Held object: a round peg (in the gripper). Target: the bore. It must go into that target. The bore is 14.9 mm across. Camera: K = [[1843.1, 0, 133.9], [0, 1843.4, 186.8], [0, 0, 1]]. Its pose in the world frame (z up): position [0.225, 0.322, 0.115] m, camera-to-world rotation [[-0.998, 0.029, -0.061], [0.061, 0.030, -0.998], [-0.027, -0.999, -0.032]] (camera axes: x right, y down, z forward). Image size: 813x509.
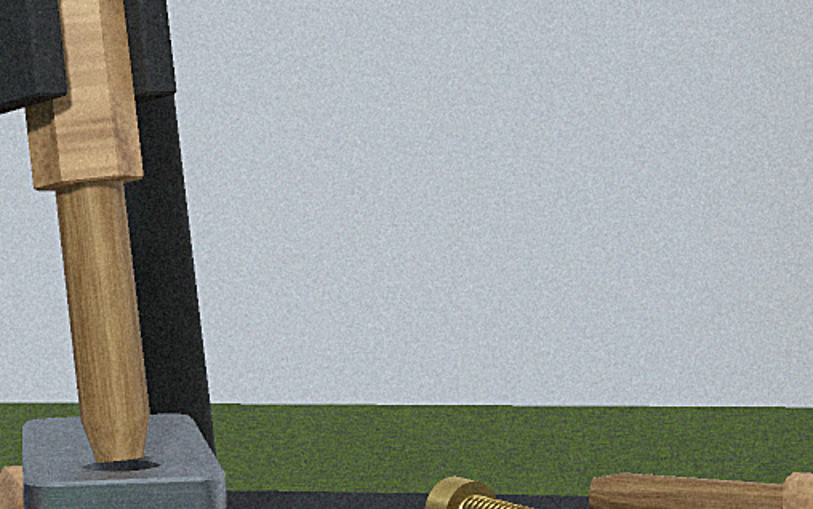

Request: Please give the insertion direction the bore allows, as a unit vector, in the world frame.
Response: [0.00, 0.00, -1.00]

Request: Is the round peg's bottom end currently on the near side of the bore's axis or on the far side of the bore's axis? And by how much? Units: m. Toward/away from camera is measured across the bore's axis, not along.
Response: 0.0003 m to the far side

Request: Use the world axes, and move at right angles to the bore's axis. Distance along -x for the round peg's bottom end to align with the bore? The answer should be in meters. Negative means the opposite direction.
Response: +0.0002

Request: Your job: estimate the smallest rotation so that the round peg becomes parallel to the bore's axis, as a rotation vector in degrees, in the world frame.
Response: [-7, -5, 0]

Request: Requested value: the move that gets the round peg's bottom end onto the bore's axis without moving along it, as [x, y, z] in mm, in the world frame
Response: [-0.2, 0.3, 0.0]

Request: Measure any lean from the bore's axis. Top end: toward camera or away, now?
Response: away

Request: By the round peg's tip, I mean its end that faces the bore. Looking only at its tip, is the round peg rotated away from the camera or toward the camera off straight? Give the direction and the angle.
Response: Toward the camera, 7°

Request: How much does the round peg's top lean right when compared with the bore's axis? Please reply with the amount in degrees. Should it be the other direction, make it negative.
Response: -5

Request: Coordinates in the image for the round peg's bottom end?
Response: (120, 459)

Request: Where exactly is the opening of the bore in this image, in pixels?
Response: (121, 463)

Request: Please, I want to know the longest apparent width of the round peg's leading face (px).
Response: 48

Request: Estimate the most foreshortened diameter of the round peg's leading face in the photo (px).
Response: 3

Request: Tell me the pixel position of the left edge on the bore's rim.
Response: (81, 464)

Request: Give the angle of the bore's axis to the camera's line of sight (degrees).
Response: 80

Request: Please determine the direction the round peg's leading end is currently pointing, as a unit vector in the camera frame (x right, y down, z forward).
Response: [0.11, 0.99, -0.08]

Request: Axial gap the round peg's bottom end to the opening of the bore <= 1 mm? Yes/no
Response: yes

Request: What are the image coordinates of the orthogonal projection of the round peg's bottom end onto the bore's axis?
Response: (121, 459)

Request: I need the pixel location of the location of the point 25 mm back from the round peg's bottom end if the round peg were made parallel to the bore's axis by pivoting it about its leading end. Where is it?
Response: (116, 326)

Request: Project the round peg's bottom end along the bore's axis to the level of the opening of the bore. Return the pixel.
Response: (120, 463)
